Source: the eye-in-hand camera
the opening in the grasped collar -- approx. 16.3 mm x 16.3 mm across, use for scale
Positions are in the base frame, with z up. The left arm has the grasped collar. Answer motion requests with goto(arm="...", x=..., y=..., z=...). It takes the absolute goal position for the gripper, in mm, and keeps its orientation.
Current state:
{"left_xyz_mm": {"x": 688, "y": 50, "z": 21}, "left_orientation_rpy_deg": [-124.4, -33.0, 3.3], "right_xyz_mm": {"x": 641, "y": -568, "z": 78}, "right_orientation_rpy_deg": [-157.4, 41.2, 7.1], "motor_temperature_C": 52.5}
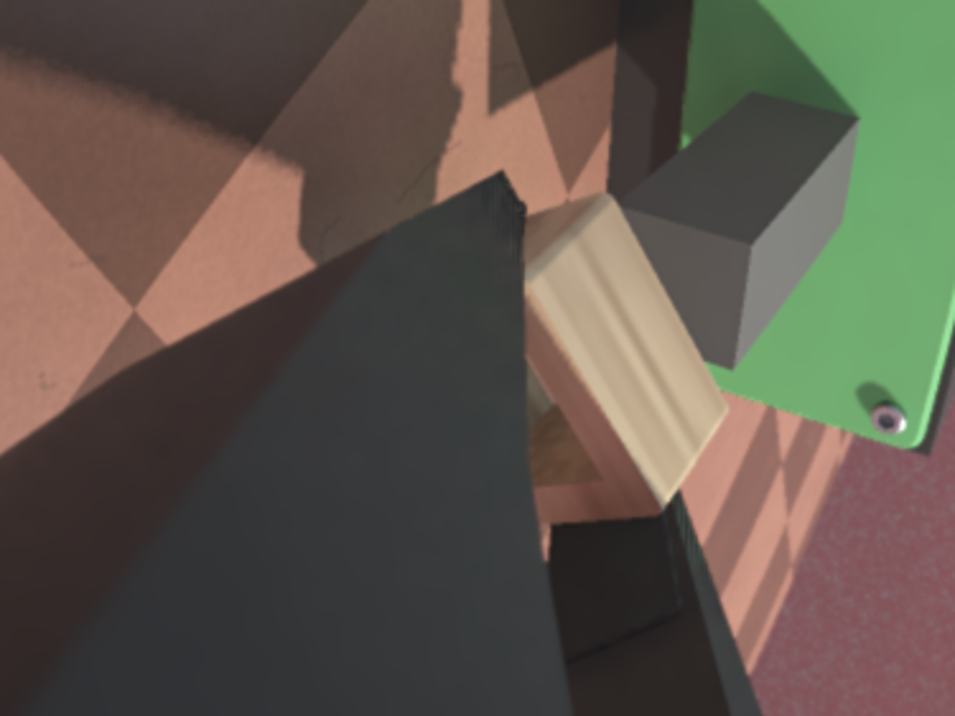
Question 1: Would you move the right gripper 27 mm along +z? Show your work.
Now at {"x": 641, "y": -568, "z": 78}
Move by {"x": 0, "y": 0, "z": 27}
x: 641 + 0 = 641
y: -568 + 0 = -568
z: 78 + 27 = 105
Final answer: goto(arm="right", x=641, y=-568, z=105)
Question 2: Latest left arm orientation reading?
[-124.4, -33.0, 3.3]
